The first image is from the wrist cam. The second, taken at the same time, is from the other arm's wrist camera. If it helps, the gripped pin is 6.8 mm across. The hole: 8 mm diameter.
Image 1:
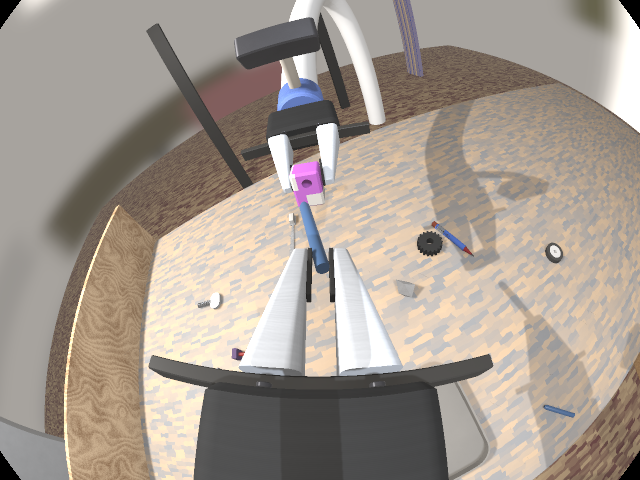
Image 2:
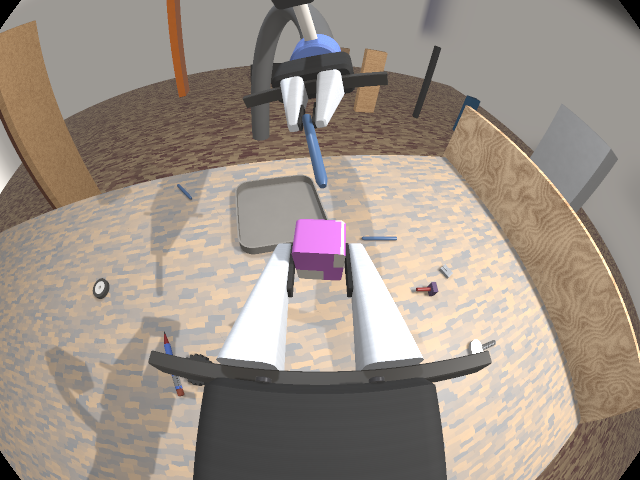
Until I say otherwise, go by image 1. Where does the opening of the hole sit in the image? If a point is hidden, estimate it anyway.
(306, 183)

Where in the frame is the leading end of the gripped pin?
(303, 204)

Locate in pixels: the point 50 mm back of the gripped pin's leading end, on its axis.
(317, 250)

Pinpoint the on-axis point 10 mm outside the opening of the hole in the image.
(305, 191)

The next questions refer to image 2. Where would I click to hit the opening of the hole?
(319, 228)

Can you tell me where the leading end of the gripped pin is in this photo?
(323, 186)

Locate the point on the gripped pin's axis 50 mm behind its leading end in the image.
(309, 129)

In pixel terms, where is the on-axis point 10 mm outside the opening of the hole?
(320, 211)

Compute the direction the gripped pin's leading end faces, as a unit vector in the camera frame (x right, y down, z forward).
[0.18, 0.90, -0.40]

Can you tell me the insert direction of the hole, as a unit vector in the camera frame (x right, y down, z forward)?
[-0.07, 0.87, -0.49]

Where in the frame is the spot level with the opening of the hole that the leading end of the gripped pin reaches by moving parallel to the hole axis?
(319, 227)

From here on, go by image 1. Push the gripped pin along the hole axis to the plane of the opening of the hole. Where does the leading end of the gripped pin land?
(306, 183)

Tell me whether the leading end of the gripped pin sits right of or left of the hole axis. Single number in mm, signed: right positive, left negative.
0

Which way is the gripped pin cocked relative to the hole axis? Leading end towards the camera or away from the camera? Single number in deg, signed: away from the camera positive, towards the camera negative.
10.1

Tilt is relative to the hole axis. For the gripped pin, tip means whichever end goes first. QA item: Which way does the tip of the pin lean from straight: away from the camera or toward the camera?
The tip leans 10.1° away from the camera.

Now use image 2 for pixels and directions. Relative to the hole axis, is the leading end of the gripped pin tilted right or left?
Right

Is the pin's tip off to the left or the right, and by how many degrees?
The right, 14.3°

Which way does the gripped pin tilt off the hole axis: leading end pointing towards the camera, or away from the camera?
Away

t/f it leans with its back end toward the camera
true
